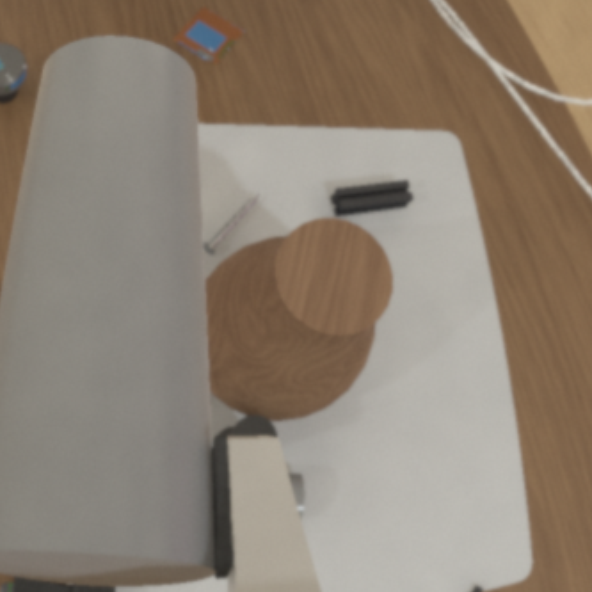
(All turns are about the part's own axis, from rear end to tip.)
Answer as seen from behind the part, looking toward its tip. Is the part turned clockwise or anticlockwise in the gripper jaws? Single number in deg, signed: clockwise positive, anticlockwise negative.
6.4

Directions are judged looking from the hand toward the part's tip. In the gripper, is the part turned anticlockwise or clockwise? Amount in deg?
Clockwise, 6.4°

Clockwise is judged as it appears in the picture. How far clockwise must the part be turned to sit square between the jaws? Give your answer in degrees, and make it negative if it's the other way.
-6.4
